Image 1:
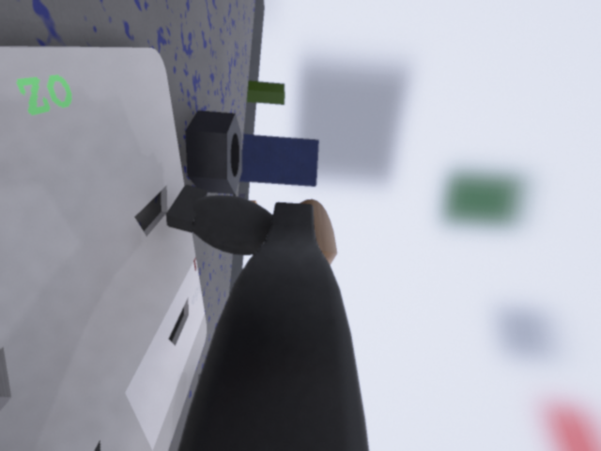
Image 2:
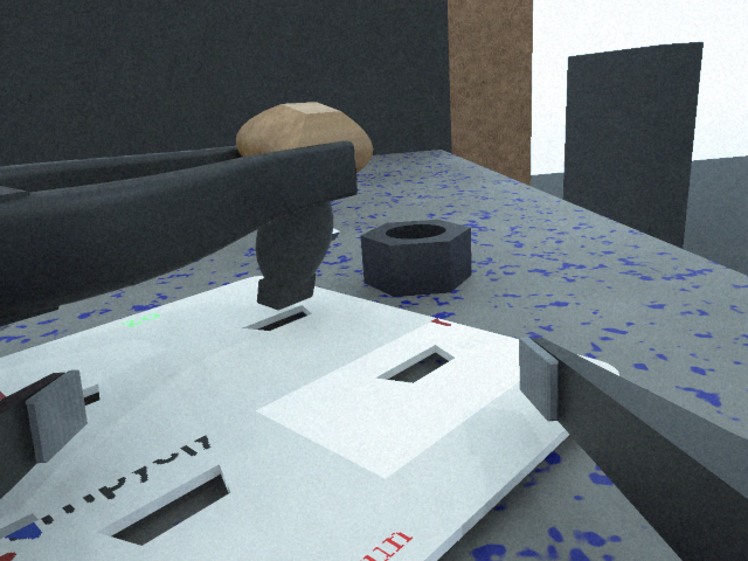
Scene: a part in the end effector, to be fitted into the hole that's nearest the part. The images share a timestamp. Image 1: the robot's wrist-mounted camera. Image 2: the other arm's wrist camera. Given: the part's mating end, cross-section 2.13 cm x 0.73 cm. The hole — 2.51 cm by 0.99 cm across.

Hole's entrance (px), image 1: (155, 211)
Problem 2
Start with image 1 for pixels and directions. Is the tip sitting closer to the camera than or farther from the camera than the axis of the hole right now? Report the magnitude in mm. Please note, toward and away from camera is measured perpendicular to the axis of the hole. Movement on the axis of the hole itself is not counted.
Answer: Farther, 3 mm
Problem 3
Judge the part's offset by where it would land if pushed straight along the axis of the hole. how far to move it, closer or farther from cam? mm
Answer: closer, 3 mm
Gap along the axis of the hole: 6 mm
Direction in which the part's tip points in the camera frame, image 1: [-0.93, -0.28, -0.23]
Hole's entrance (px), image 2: (282, 319)
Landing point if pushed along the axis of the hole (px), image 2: (290, 314)
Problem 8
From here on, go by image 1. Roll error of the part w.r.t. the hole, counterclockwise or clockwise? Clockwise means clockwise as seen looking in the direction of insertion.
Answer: Counterclockwise
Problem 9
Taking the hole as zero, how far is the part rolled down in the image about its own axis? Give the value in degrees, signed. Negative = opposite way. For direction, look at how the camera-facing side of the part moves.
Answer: +5
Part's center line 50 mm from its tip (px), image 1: (301, 242)
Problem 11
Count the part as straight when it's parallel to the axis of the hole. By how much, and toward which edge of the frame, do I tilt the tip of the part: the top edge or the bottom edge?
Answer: 13° toward the bottom edge
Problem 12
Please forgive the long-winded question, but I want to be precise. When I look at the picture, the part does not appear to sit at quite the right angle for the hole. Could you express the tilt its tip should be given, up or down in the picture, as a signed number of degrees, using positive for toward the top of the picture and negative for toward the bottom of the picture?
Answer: -13°
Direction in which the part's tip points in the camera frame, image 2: [-0.18, 0.86, 0.47]
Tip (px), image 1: (174, 205)
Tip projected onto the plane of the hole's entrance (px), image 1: (159, 204)
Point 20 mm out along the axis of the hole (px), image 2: (274, 261)
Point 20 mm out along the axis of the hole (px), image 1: (211, 215)
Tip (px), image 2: (288, 299)
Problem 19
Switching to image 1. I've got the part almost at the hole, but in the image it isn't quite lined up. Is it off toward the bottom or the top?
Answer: top
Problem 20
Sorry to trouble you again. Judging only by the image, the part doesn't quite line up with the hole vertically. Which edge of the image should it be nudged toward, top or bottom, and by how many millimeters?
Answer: Bottom, 3 mm
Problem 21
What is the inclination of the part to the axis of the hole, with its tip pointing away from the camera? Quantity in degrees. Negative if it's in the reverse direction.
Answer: -11
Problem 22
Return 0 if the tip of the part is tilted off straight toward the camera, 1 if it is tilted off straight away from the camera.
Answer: 0
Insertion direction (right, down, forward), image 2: [0.07, 0.94, 0.33]
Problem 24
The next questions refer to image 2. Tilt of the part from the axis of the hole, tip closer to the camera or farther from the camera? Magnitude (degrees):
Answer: Farther, 12 deg
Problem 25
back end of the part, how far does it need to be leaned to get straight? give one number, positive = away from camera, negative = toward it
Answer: +12°
